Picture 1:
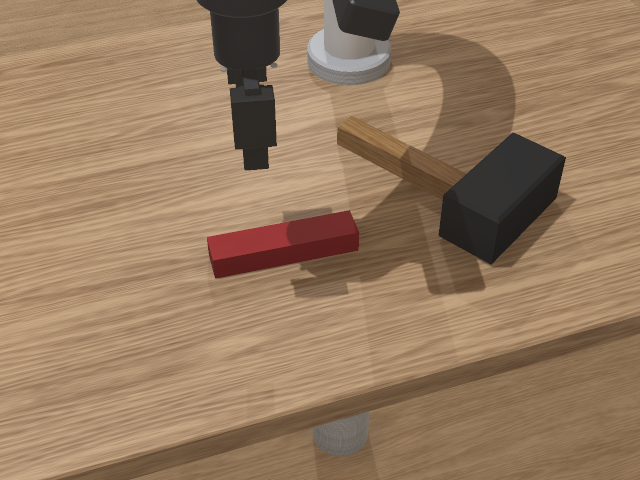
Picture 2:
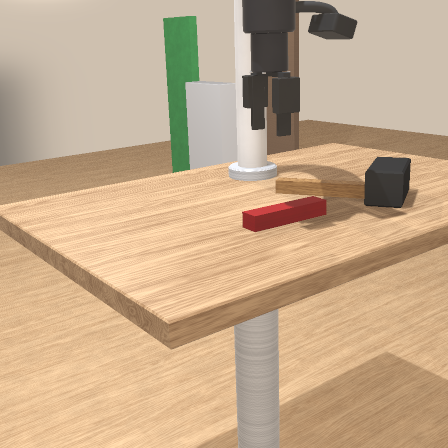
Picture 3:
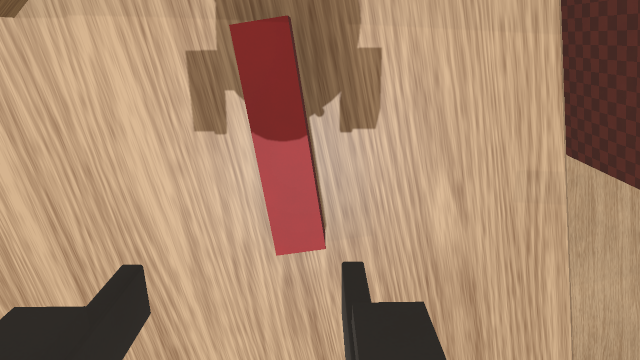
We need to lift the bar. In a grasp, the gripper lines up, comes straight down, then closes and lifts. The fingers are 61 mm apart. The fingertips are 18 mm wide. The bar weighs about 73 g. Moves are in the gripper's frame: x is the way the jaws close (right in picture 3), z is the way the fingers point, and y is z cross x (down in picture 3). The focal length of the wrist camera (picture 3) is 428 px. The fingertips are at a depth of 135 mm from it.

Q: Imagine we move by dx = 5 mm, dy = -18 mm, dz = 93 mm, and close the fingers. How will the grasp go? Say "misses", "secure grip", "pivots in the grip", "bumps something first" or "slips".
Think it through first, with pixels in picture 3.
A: Open fingertips: (222, 157) and (342, 155)
Their height above the table: 32 mm
Way in: clear.
Between the pads: nothing. They close 10 mm short of it.
Answer: misses

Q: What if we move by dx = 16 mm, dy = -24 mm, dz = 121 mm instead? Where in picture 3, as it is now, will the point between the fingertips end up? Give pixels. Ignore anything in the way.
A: (304, 131)

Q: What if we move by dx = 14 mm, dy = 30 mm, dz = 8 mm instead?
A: (295, 348)
